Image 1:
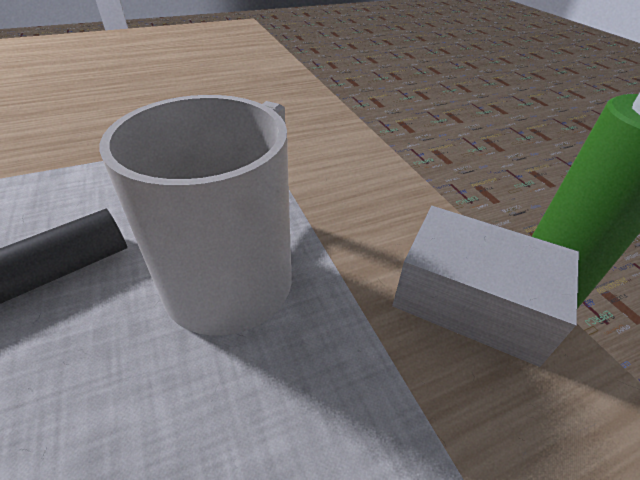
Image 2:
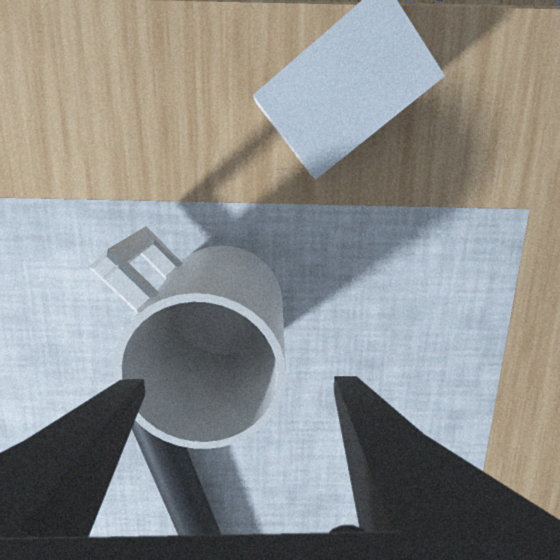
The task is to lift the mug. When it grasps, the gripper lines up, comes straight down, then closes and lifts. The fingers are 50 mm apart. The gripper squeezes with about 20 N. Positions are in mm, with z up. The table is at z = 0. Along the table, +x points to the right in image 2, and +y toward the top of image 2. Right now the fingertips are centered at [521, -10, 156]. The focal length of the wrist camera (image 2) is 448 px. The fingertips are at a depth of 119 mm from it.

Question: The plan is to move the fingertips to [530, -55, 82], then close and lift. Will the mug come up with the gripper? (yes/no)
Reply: yes

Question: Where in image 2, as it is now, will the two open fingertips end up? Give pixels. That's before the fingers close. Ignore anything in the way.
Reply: [218, 392] and [328, 390]

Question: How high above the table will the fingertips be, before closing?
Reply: 82 mm
